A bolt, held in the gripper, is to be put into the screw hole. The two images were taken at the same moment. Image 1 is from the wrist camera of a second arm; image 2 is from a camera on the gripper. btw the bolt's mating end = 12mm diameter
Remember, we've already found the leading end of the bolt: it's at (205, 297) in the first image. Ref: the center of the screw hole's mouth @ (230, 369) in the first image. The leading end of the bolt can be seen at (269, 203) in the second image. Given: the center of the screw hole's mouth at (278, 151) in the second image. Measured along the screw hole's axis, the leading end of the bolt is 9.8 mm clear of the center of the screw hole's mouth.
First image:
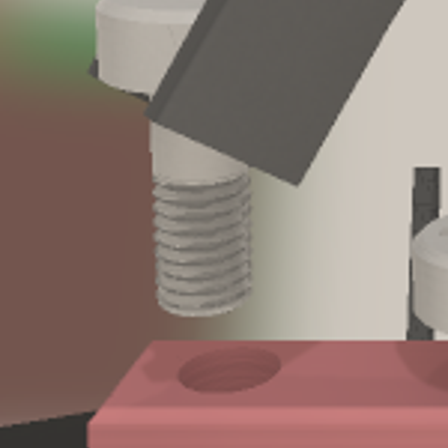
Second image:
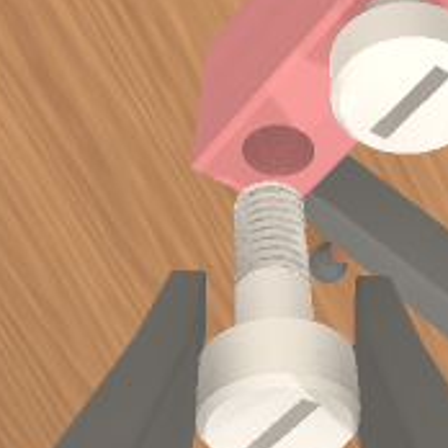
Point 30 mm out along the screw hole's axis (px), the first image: (220, 142)
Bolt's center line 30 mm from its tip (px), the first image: (199, 67)
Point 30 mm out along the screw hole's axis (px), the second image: (273, 297)
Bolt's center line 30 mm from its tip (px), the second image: (276, 367)
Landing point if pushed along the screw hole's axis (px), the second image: (270, 160)
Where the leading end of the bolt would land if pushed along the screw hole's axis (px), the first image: (208, 369)
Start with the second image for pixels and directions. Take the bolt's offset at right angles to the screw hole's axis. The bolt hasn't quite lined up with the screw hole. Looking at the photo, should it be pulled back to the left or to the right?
It should be pulled back to the right.
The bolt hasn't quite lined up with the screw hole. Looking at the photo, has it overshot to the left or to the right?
It has overshot to the left.
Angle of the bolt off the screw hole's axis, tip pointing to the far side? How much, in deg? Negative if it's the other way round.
0
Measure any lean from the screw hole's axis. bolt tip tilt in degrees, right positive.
-4
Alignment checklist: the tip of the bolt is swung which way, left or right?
left
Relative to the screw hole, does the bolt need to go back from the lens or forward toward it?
Forward toward the lens, 2.4 mm.
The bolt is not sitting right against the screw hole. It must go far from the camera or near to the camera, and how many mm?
Near to the camera, by 2.4 mm.
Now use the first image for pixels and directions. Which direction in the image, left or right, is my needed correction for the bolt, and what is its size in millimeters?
Right, 2.6 mm
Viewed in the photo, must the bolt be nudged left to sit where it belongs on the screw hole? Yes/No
No
